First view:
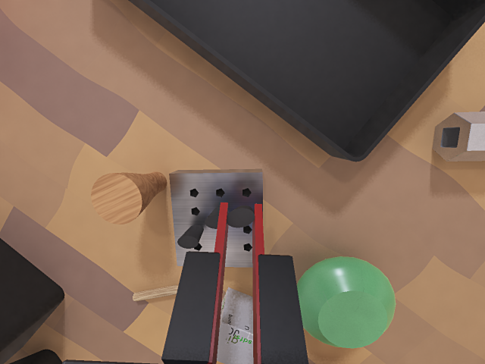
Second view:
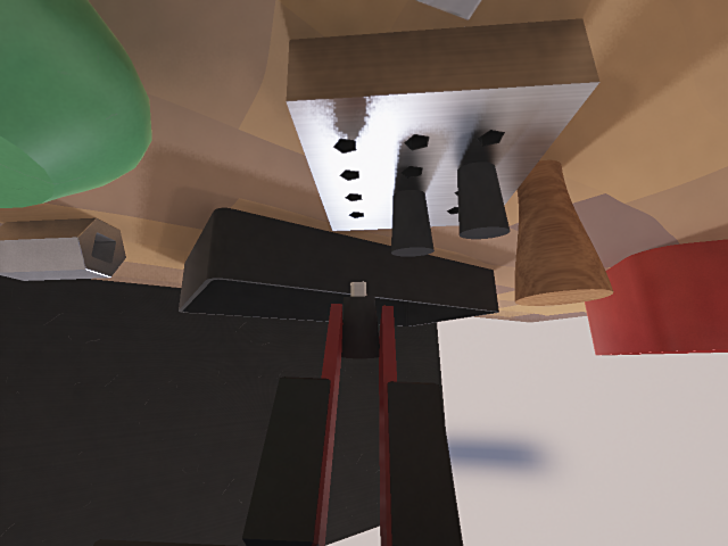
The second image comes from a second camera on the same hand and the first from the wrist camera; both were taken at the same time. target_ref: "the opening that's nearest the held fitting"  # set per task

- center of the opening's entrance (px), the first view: x=246, y=192
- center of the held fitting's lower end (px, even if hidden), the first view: x=243, y=210
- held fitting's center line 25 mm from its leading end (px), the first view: x=240, y=217
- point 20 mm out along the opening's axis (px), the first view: x=245, y=200
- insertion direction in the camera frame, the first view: [0.07, -0.19, 0.98]
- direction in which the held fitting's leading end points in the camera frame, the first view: [0.08, 0.00, 1.00]
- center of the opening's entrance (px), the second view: x=356, y=215
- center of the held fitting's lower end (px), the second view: x=358, y=282
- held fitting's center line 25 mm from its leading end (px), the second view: x=360, y=353
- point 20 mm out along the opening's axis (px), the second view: x=357, y=263
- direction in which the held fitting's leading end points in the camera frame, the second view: [-0.03, -1.00, 0.08]
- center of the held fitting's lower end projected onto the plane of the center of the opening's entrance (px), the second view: x=357, y=210
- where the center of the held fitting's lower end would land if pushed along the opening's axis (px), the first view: x=246, y=198
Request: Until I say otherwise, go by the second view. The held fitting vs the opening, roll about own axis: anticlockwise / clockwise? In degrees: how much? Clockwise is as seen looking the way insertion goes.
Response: Can't tell exactly from this view: probably between 2 degrees clockwise and 29 degrees anticlockwise. A closer look or another angle would help.
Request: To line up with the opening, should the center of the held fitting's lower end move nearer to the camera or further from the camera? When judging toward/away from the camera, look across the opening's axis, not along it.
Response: further
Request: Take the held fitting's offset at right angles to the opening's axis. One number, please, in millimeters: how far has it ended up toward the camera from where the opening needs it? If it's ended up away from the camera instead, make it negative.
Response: +4 mm
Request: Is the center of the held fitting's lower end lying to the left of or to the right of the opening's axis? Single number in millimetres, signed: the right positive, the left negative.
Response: 0
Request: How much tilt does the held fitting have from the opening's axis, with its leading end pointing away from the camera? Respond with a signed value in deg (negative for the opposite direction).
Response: -11
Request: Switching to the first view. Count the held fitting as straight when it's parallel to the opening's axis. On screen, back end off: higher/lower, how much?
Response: Higher, 11°
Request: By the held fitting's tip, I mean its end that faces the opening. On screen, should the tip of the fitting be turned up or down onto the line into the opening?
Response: up
